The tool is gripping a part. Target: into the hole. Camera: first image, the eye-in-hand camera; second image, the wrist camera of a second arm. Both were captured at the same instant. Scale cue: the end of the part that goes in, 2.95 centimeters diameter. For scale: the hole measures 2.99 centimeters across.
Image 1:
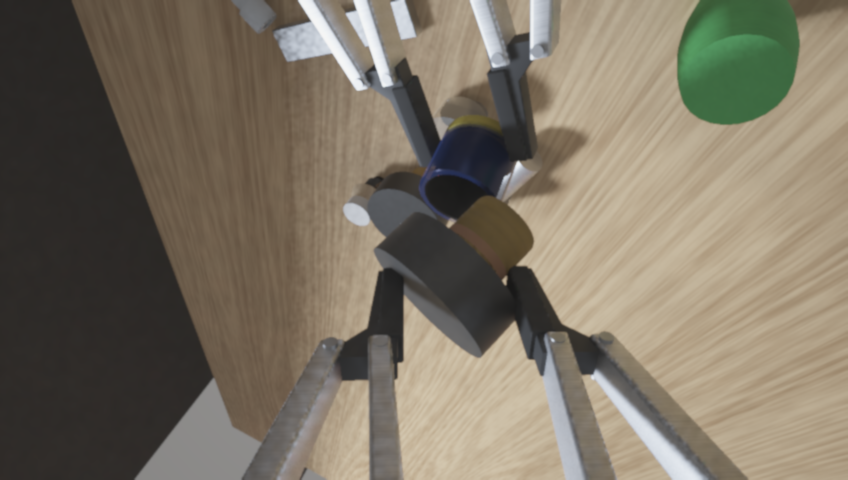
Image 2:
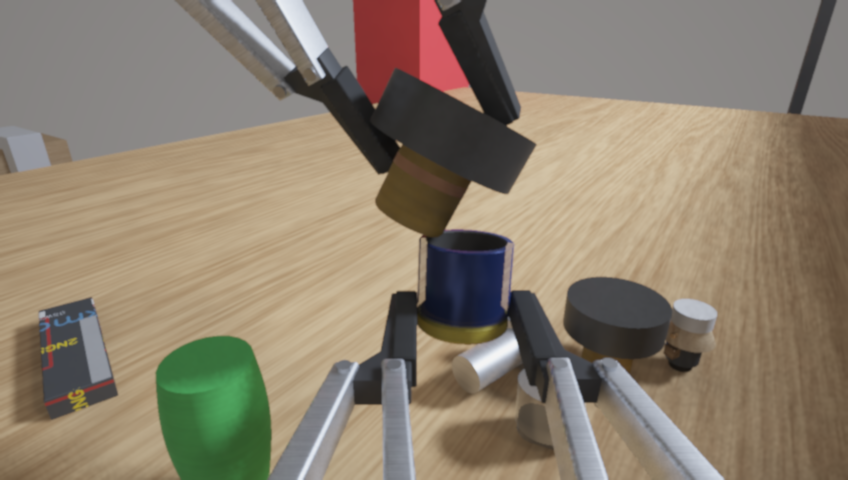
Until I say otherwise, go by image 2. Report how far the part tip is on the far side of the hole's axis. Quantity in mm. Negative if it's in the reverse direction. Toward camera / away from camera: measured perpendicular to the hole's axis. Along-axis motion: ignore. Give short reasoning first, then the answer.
Image 2: tip at (407, 218), hole at (466, 240)
Image 1: tip at (507, 222), hole at (458, 199)
Let g be the gap along the axis, d the offset away from image 2's camera, and s the offset to the right in image 2
s ≈ -22.7 mm
In image 2 it looks 7.0 mm out along the axis: 0.97 g + 0.25 d + 0.02 s = 7.0
In image 1 it looks 21.9 mm across the axis (right is positive): 0.55 d - 0.83 s = 21.9
Solving: g = 6.3 mm, d = 5.6 mm
=> 5.6
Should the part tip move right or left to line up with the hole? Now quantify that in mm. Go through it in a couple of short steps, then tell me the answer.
Tip at (407, 218), hole at (466, 240)
Gap along the axis ≈ 6.2 mm
Pushed straight in, it lands at (407, 234)
Its miss has a component of 59.0 px left
Scale that way ≈ 2.6 px/mm
Offset = 59.0 / 2.6 = 22.7 mm
=> Right, 22.7 mm
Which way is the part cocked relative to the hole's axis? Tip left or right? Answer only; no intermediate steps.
Left
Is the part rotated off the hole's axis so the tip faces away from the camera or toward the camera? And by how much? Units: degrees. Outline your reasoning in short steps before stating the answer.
If it were straight, the part would be seen about 78° from end-on
It's seen about 77° from end-on
Its tail end leans 78 - 77 = 1° toward the camera, so its tip points away from the camera
=> Away, 1°
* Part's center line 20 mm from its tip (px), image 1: (473, 255)
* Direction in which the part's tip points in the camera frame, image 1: [0.70, -0.67, 0.24]
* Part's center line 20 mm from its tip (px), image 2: (431, 173)
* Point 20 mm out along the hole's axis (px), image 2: (469, 187)
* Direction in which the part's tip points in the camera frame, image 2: [-0.46, 0.85, 0.25]
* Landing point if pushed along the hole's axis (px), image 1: (511, 210)
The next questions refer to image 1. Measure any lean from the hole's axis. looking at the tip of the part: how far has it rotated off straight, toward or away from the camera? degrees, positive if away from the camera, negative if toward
-13°
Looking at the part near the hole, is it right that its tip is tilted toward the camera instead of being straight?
Yes
